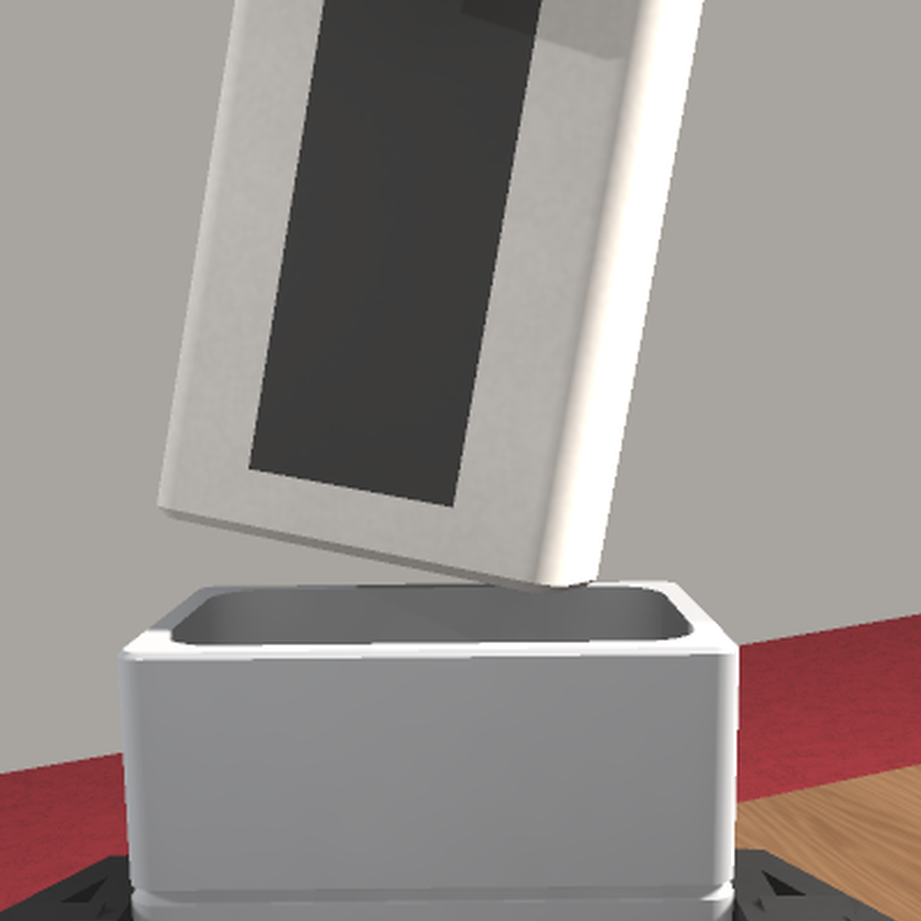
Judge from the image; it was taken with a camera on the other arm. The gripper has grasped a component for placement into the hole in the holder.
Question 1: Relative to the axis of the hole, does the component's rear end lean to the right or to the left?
Right

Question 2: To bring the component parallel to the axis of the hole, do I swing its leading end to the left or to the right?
Right

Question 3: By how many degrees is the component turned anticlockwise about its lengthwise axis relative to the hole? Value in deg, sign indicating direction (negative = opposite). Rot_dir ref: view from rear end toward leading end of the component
-18

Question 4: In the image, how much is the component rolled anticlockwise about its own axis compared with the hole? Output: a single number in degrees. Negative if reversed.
-18

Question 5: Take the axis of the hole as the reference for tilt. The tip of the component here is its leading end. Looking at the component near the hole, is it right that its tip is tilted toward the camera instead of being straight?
Yes

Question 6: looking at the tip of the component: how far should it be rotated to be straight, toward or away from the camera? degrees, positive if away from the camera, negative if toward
+4°

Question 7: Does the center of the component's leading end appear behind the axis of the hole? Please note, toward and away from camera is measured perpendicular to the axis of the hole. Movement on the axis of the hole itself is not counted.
Yes

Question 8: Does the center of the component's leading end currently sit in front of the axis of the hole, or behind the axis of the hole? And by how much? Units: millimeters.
8 mm behind
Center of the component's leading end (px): (379, 551)
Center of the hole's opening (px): (433, 612)
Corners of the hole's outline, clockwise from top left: (151, 646), (218, 590), (657, 585), (705, 640)
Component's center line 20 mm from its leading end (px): (420, 308)
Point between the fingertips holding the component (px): (463, 13)
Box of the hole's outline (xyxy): [151, 585, 705, 646]
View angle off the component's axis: 85 degrees
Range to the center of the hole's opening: 8.7 cm
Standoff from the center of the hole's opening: 3 mm
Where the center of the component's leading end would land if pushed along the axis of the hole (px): (380, 593)
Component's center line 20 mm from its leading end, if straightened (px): (373, 302)
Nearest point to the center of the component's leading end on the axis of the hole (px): (432, 567)
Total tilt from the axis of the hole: 12 degrees
